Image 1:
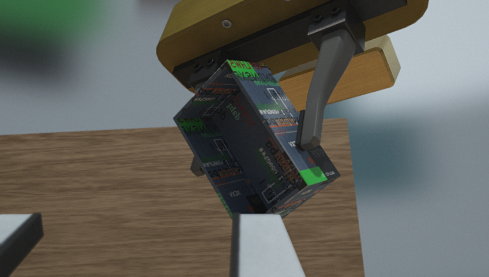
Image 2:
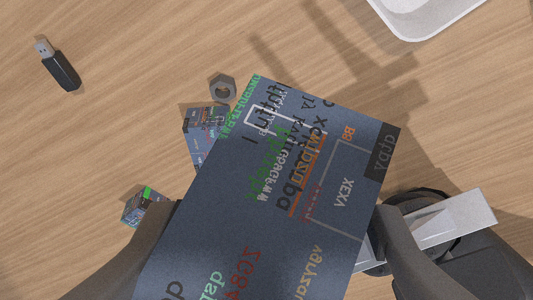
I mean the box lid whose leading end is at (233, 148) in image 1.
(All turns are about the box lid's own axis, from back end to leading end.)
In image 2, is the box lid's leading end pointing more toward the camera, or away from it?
Away

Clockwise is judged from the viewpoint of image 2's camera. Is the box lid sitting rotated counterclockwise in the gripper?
No
